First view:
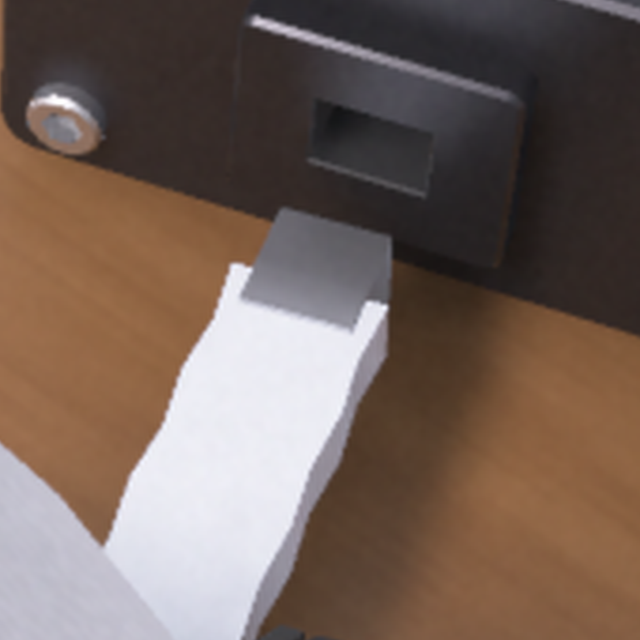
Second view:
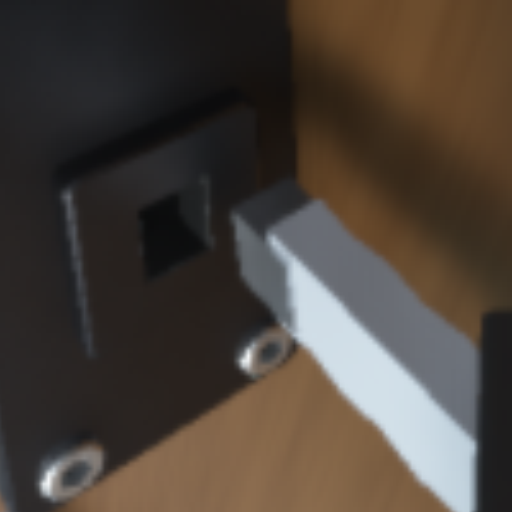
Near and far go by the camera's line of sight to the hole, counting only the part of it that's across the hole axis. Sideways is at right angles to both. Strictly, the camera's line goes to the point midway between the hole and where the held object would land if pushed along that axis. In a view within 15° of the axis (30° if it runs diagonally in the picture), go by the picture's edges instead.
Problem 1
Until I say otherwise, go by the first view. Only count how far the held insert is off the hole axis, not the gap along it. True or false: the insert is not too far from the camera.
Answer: False
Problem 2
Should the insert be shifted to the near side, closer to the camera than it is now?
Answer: Yes
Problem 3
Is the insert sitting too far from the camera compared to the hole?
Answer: Yes
